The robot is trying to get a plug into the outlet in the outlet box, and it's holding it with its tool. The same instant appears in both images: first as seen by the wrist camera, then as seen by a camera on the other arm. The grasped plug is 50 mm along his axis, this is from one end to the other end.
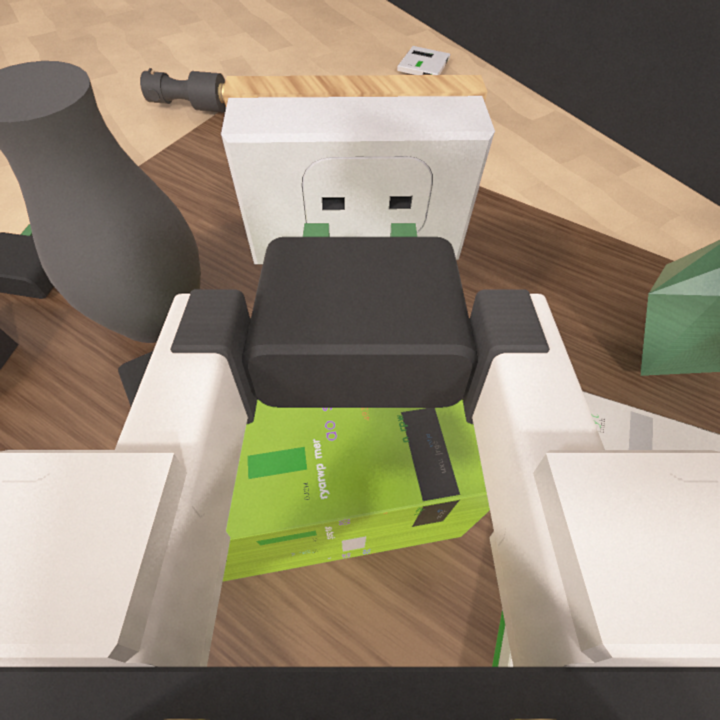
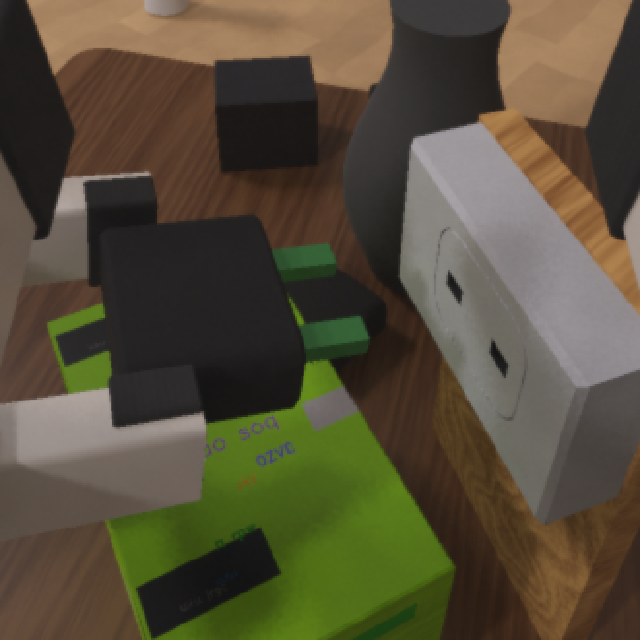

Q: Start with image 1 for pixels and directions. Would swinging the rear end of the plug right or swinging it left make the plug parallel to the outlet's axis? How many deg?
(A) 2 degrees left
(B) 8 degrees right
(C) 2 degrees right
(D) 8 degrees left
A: C

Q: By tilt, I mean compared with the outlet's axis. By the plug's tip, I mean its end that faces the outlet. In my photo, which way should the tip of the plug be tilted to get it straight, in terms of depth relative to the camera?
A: Toward the camera

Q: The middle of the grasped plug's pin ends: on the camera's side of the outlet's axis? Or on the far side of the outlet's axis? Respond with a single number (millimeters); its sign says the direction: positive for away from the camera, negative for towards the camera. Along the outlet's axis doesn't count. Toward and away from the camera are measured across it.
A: -16.9

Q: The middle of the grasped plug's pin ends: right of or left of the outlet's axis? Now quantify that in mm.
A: 2.6 mm left

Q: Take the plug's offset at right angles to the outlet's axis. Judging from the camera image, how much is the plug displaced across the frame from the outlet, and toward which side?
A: 2.6 mm toward the left
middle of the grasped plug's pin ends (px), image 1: (360, 228)
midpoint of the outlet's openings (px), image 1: (367, 203)
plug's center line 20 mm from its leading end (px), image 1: (360, 278)
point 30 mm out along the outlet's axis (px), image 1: (372, 271)
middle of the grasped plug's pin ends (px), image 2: (348, 295)
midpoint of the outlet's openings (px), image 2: (475, 321)
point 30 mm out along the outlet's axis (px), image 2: (355, 357)
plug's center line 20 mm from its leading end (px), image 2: (257, 307)
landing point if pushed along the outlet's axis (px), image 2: (475, 259)
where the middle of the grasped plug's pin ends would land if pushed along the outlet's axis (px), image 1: (354, 156)

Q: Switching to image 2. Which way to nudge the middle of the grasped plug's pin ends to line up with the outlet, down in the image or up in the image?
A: down
